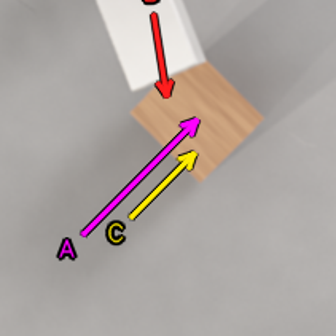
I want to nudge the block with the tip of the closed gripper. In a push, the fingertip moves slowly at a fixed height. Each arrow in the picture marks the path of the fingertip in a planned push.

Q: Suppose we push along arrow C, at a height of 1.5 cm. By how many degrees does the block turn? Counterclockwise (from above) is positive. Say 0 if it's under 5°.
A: 7
